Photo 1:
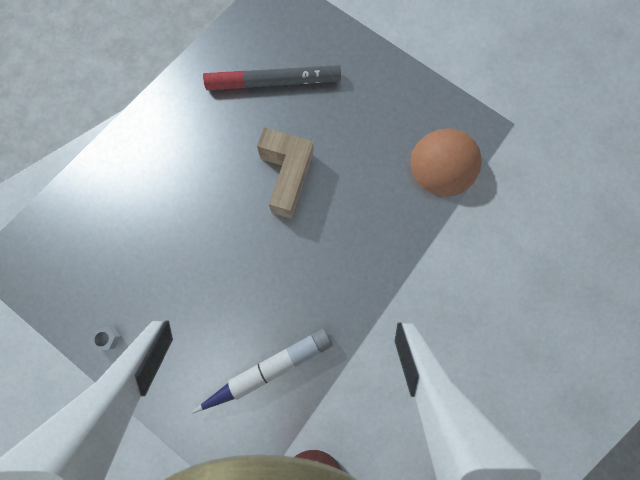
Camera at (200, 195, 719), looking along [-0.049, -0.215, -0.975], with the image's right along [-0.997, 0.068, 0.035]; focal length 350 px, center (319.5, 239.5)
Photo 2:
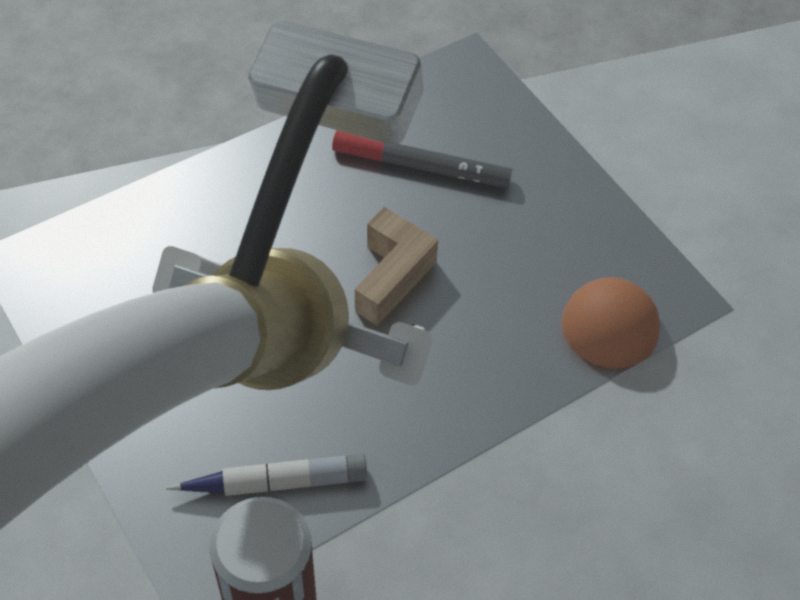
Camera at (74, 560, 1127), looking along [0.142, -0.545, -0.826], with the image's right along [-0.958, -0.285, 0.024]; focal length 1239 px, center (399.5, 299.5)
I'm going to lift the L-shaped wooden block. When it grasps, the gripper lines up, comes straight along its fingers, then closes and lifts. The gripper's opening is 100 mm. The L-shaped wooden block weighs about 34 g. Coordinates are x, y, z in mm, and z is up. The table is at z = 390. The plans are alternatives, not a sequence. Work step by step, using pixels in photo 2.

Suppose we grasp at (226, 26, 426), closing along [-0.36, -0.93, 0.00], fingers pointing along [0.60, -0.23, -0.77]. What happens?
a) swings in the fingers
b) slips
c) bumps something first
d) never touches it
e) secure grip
Open fingertips: (342, 254) and (427, 169)
Their height above the table: 36 mm
Way in: clear.
Between the pads: nothing. They close 6 mm short of it.
Answer: d

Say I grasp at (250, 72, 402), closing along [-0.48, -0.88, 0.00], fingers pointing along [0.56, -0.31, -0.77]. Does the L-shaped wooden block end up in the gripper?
Open fingertips: (282, 310) and (384, 232)
Their height above the table: 12 mm
Way in: a finger hits the L-shaped wooden block at (404, 233).
Answer: No.
